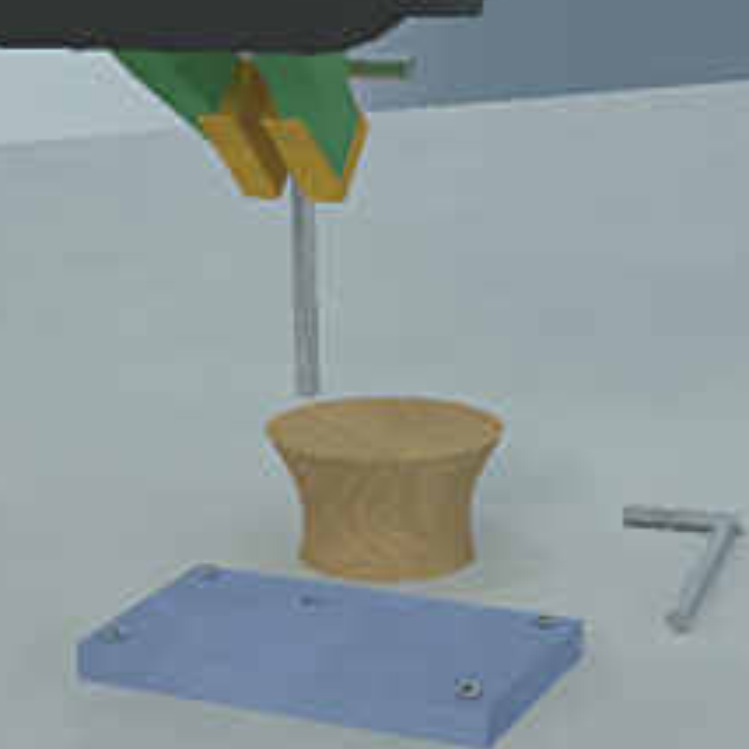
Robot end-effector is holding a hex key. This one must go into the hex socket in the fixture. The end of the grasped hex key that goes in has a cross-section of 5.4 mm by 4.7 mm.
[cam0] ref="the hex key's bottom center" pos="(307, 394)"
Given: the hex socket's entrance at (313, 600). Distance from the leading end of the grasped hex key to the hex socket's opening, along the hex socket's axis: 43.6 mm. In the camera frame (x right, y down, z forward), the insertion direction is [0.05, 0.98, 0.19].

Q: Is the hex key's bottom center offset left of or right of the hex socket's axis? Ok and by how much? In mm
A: 0.0 mm

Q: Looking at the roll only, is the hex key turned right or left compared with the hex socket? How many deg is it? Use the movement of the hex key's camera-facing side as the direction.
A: Unclear from this view: probably between 29 degrees left and 31 degrees right. A closer look or another angle would help.

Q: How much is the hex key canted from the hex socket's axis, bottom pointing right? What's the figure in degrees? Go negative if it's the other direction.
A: 0
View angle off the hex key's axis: 75 degrees
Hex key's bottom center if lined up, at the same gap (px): (307, 394)
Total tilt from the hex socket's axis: 0 degrees
